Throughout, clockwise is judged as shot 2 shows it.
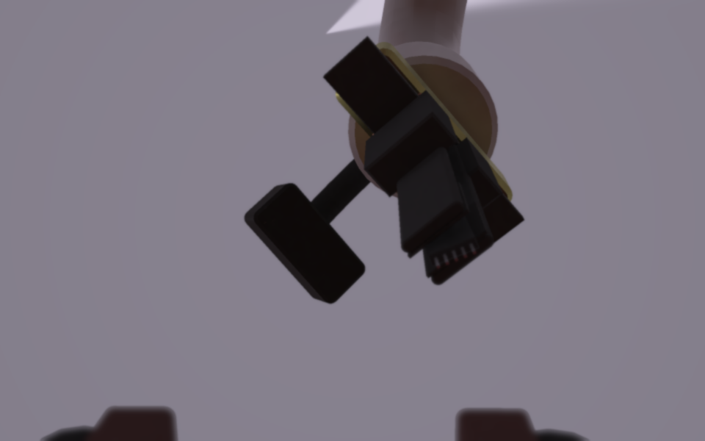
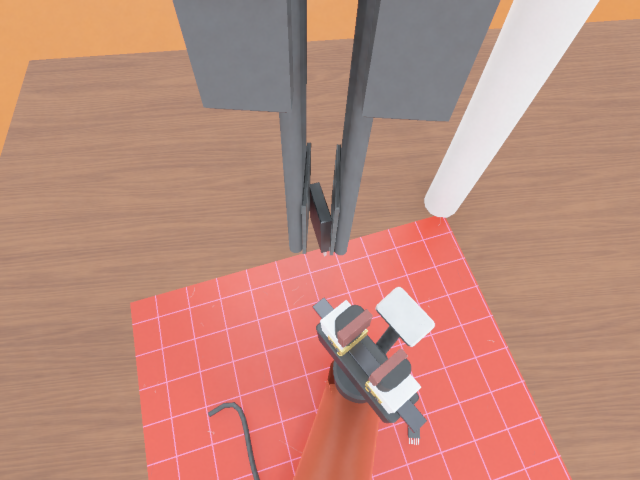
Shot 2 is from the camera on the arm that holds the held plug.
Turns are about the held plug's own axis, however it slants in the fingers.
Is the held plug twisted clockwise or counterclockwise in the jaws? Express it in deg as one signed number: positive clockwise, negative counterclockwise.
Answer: -19

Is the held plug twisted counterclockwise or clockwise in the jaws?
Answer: counterclockwise
